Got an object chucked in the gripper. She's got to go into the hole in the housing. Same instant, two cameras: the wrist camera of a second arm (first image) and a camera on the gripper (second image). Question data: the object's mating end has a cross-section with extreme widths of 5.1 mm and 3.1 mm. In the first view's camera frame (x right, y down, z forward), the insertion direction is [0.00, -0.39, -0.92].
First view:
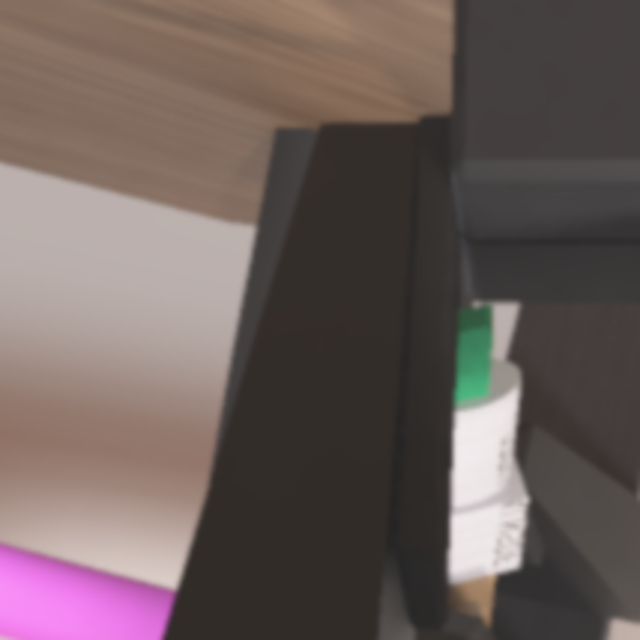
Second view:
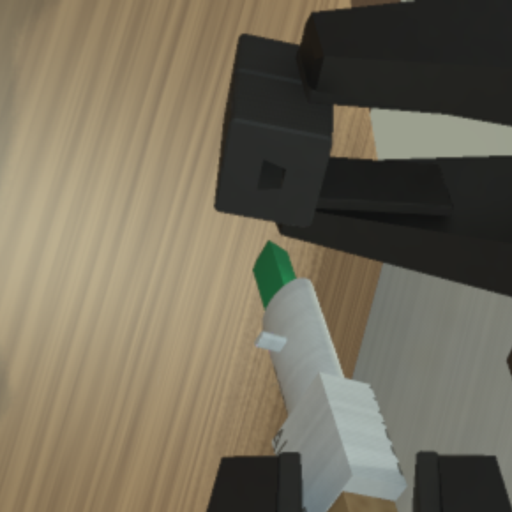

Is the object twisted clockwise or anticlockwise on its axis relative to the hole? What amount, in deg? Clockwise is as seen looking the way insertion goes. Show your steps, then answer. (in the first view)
Across its leading end, its midline runs from (450, 323) to (489, 314)
Matched to the hole, that would run from (450, 318) to (490, 319)
So it's rolled about 17° clockwise
So: Clockwise, 17°
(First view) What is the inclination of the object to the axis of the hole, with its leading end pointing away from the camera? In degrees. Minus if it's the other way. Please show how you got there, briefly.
Leading end at (470, 318)
50 mm back along its center line: (453, 569)
If it were straight, that would be at (492, 466)
The difference has a component of 102.7 px nearer to the camera
At about 9.23 px/mm, that's 102.7 / 9.23 = 11.1 mm
Its rear end leans asin(11.1 / 50) = 13° that way, so its leading end points further from the camera
So: 13
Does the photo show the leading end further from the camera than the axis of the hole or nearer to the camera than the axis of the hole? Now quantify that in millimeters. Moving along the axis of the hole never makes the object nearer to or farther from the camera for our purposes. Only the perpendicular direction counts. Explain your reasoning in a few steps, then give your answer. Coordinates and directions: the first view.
The first view: leading end at (470, 318), hole at (595, 202)
The second view: leading end at (269, 251), hole at (271, 176)
Let g be the gap along the axis, d the offset away from the first view's camera, and s the offset to the right in the first view
s ≈ -10.3 mm
In the first view it looks 10.2 mm out along the axis: 0.37 g - 0.92 d - 0.09 s = 10.2
In the second view it looks 9.6 mm out along the axis: 0.61 g - 0.16 d + 0.78 s = 9.6
Solving: g = 29.4 mm, d = 1.7 mm
So: Further, 1.7 mm
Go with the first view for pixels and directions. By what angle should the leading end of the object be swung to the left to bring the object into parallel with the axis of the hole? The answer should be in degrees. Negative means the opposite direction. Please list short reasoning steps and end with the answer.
Leading end at (470, 318)
50 mm back along its center line: (453, 569)
If it were straight, that would be at (492, 466)
The difference has a component of 44.4 px to the left
At about 9.44 px/mm, that's 44.4 / 9.44 = 4.7 mm
Its rear end leans asin(4.7 / 50) = 5° that way, so its leading end points to the right
So: 5
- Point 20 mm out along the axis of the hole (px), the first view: (593, 294)
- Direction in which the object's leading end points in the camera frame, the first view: [0.08, -0.59, -0.80]
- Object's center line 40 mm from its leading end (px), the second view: (340, 477)
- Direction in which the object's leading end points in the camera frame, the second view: [-0.23, -0.74, 0.63]
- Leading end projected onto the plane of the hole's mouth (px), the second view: (277, 119)
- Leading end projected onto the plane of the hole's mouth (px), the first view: (450, 189)
